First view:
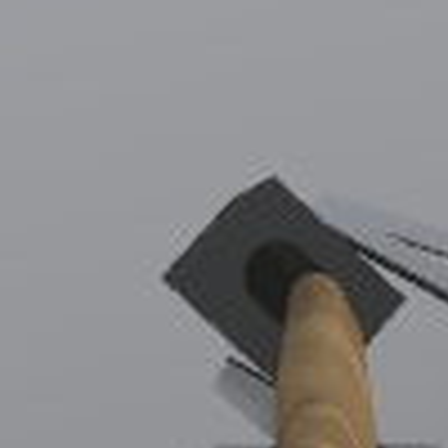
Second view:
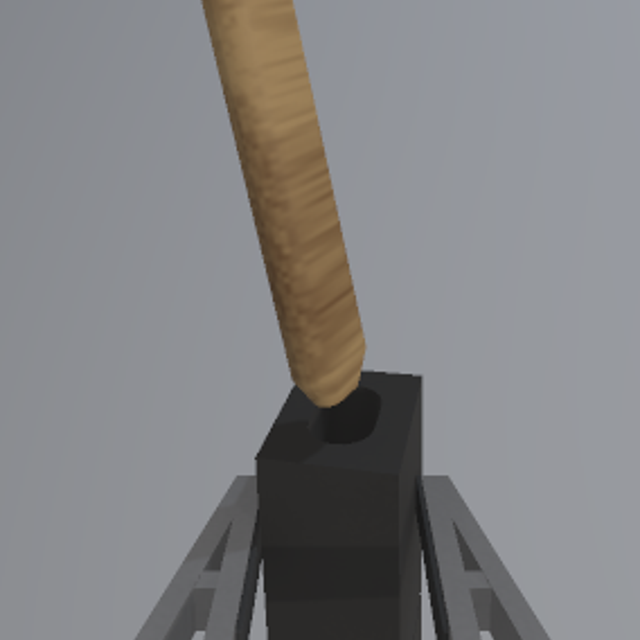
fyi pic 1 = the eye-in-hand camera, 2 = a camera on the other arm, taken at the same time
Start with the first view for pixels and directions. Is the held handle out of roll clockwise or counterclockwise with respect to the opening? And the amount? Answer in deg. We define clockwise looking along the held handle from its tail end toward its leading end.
21° clockwise
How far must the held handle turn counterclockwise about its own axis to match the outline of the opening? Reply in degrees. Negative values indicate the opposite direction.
21
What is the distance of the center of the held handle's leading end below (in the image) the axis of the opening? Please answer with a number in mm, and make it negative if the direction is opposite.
3
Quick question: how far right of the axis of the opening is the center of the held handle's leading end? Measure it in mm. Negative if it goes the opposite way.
3
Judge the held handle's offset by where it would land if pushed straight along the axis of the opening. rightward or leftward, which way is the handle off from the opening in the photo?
rightward
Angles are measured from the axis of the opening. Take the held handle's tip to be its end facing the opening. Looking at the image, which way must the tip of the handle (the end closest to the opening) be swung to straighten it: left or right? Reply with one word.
left
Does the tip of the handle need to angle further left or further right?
Further left
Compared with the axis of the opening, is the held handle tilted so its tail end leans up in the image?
No
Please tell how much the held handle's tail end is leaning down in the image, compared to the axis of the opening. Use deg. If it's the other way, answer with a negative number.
7
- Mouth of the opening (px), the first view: (293, 289)
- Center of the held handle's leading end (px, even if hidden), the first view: (326, 316)
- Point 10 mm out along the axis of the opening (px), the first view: (304, 290)
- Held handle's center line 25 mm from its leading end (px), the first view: (326, 355)
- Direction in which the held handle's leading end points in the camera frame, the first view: [0.01, 0.08, 1.00]
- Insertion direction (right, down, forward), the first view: [-0.13, 0.20, 0.97]
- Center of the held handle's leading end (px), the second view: (336, 392)
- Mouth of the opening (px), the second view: (346, 413)
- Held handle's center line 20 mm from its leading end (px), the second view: (300, 232)
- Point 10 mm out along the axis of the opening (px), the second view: (344, 341)
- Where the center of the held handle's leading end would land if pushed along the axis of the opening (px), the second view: (337, 432)
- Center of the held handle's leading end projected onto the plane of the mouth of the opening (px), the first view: (319, 314)
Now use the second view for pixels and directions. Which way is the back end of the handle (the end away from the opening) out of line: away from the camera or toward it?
Away from the camera
